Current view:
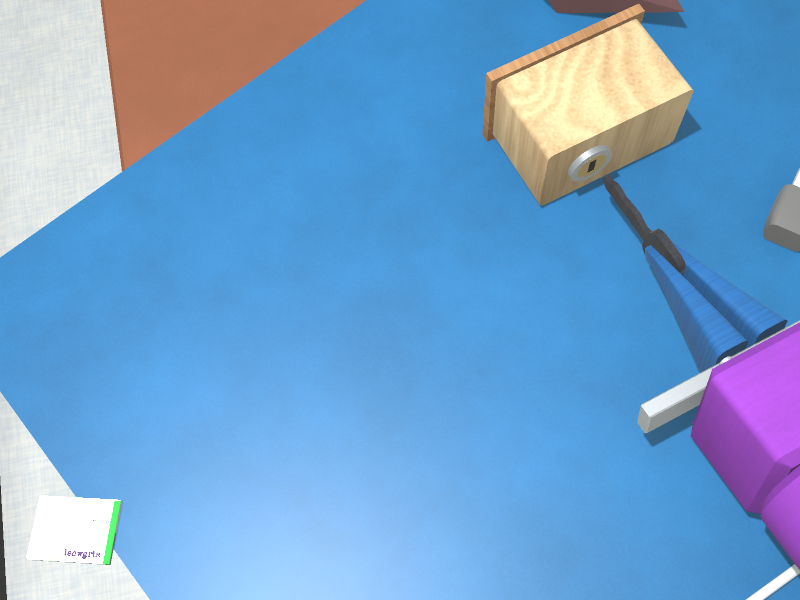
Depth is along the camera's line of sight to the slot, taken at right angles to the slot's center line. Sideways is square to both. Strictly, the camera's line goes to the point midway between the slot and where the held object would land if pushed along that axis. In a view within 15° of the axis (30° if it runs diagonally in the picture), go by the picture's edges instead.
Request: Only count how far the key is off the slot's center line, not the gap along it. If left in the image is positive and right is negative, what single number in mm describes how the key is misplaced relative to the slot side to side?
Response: -2 mm
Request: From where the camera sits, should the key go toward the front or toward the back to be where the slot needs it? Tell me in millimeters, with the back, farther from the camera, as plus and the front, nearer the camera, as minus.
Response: -2 mm
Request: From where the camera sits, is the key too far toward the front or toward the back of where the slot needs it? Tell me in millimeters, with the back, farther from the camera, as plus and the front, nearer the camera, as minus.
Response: +2 mm
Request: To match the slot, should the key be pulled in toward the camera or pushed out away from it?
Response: Pulled in
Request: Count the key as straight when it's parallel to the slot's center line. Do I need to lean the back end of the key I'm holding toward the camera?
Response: Yes.
